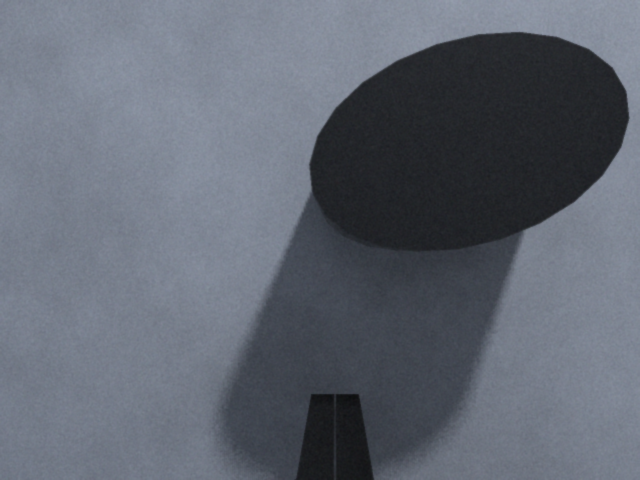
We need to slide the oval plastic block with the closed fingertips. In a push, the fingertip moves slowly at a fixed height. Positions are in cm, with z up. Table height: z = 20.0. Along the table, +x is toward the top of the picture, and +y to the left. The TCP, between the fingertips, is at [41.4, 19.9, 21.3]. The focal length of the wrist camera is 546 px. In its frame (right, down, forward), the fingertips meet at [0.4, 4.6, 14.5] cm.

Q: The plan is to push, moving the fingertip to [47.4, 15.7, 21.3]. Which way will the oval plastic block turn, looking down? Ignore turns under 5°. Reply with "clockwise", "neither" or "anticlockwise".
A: anticlockwise
